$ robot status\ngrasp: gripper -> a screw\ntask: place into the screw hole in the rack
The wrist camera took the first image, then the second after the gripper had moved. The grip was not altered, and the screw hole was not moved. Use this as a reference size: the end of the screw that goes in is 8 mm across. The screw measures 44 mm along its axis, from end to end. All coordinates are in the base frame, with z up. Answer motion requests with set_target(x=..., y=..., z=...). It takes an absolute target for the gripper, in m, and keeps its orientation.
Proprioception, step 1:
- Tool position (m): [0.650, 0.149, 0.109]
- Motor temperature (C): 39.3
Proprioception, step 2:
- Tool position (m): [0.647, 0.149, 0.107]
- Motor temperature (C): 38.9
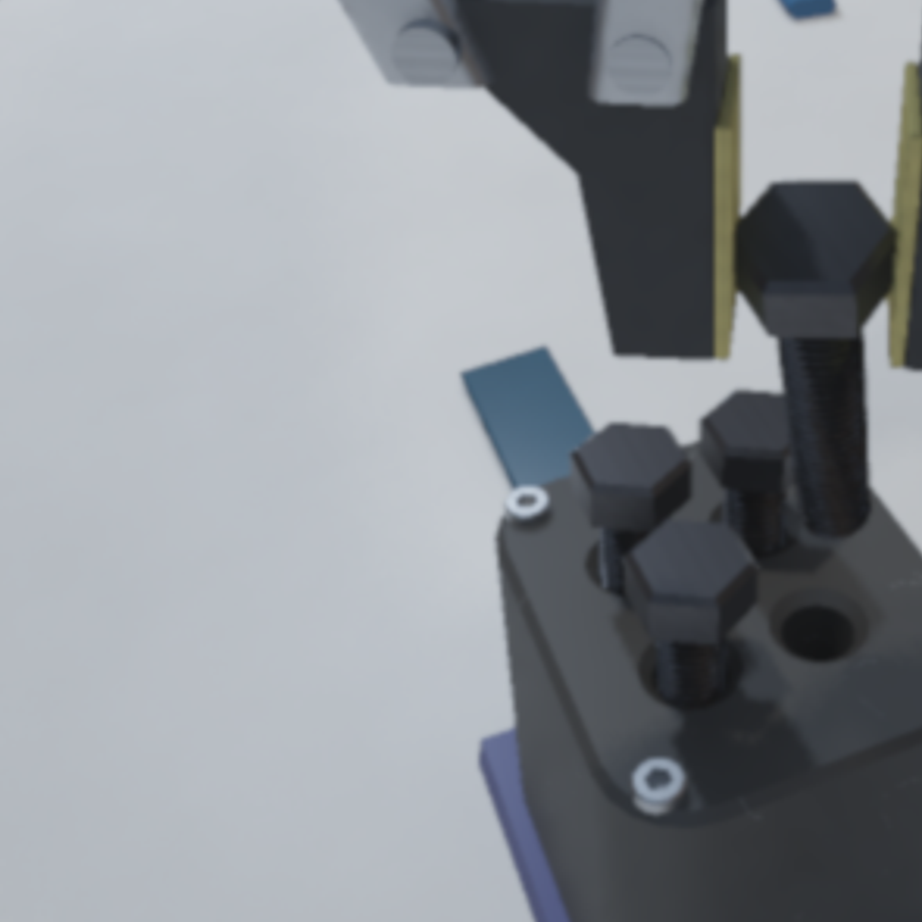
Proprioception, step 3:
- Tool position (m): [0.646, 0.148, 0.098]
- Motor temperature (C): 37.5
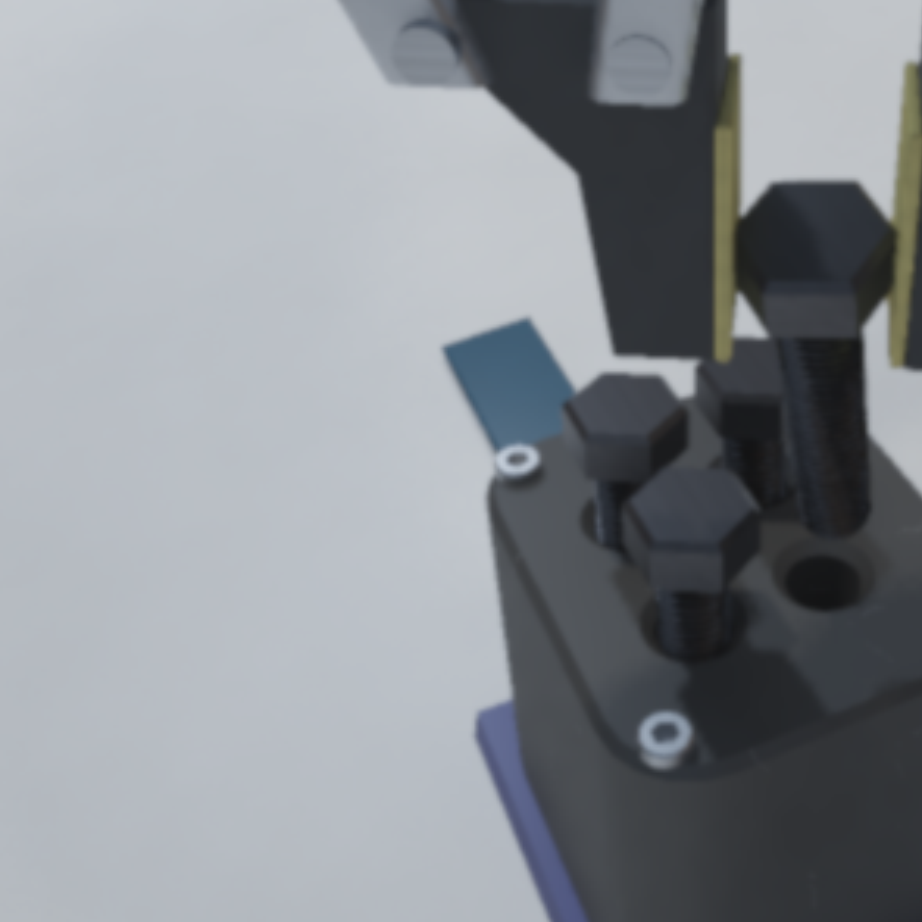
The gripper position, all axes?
[0.646, 0.148, 0.098]
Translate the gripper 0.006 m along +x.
set_target(x=0.652, y=0.148, z=0.098)
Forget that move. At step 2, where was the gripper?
[0.647, 0.149, 0.107]
